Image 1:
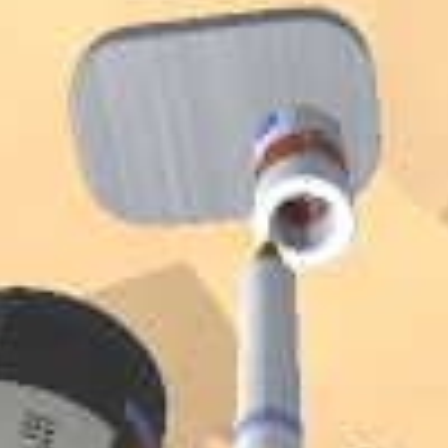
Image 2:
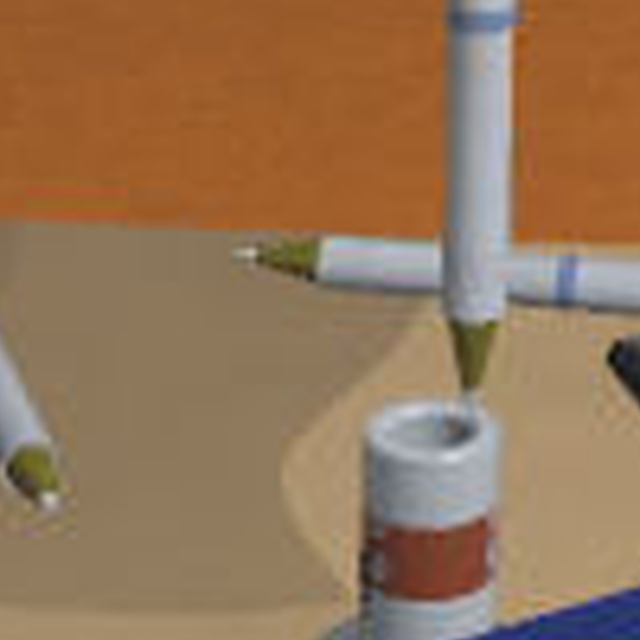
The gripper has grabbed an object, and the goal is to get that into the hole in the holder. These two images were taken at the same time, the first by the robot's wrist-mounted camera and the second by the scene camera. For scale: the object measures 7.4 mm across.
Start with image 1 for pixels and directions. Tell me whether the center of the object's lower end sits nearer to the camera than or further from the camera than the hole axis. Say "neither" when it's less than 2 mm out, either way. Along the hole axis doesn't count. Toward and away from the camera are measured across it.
neither
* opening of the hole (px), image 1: (305, 224)
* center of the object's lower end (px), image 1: (268, 237)
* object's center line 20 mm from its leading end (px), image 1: (268, 307)
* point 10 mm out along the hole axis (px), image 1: (307, 256)
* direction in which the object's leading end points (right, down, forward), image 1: [0.00, -0.53, 0.85]
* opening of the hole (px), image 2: (430, 427)
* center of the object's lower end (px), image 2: (470, 411)
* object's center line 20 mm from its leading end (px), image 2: (474, 248)
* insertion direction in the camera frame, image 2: [-0.04, 0.98, 0.22]
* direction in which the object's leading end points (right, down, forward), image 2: [-0.04, 0.98, 0.22]
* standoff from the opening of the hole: 4 mm
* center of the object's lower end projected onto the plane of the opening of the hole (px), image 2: (469, 440)
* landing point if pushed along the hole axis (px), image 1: (268, 226)
